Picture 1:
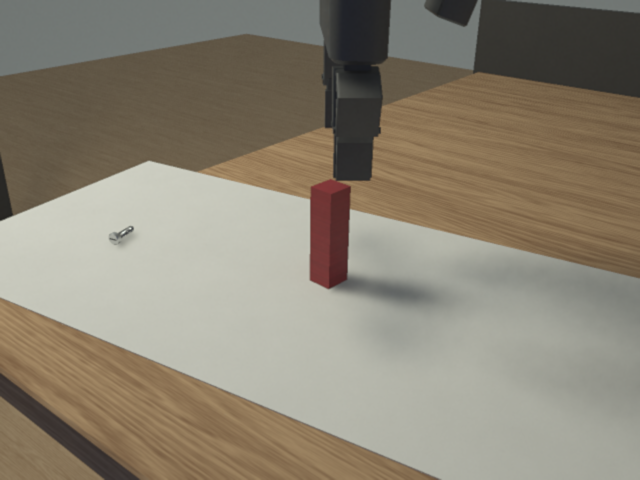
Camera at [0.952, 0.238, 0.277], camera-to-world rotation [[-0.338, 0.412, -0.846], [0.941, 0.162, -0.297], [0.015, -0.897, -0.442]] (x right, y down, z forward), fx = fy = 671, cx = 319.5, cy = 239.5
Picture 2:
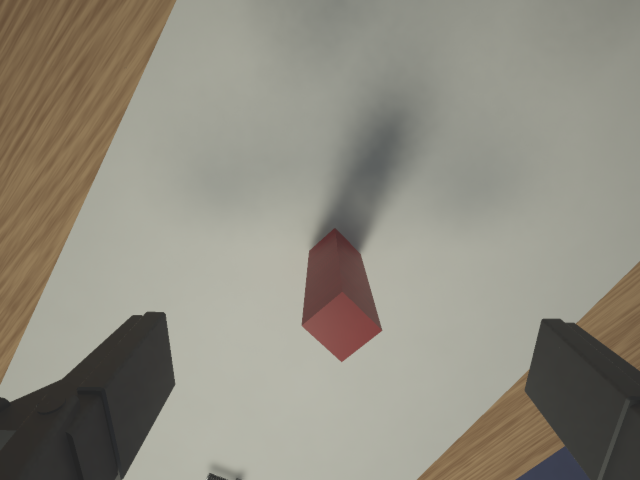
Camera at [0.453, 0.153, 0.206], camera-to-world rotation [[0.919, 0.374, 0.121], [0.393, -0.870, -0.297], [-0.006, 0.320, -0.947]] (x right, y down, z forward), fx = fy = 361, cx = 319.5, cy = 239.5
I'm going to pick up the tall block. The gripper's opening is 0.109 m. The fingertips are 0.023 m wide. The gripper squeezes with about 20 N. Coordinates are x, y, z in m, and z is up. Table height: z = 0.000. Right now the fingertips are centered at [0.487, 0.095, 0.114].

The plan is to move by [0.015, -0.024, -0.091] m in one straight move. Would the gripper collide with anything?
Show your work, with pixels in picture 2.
Path of the gripper's tip: [351, 352] to [345, 294]
Height above the table: 0.114 m to 0.023 m
Nothing is in the way.
Answer: No

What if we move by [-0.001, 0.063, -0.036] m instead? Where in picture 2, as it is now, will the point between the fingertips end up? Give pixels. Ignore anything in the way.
[417, 146]
